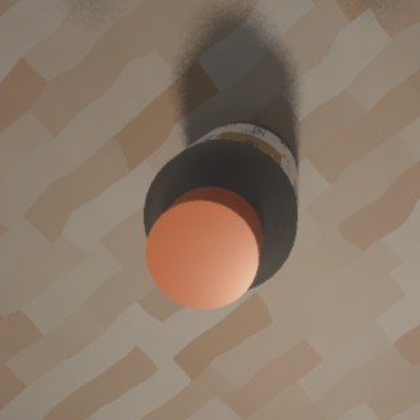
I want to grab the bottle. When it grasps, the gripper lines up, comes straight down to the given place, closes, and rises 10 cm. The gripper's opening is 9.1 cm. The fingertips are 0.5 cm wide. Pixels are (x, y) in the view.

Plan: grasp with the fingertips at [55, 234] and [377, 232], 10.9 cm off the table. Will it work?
Yes
